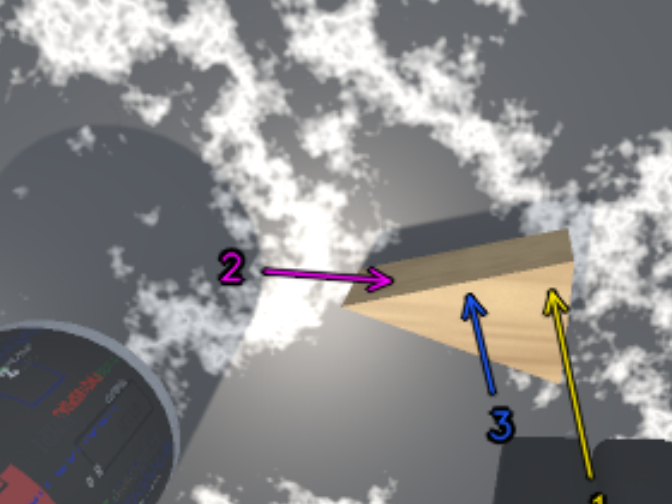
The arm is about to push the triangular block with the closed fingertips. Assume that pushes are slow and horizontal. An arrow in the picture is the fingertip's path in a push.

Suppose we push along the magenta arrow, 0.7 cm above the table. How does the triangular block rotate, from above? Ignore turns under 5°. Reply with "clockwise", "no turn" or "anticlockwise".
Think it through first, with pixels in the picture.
The push goes from (265, 271) to (389, 281).
In the picture, it goes mostly right.
The center of mass is at (493, 298). Projected to the push's height, it's at (494, 289).
The push's line passes through the center of mass.
Pushing right, through the center of mass, slides it with almost no turn.
Answer: no turn
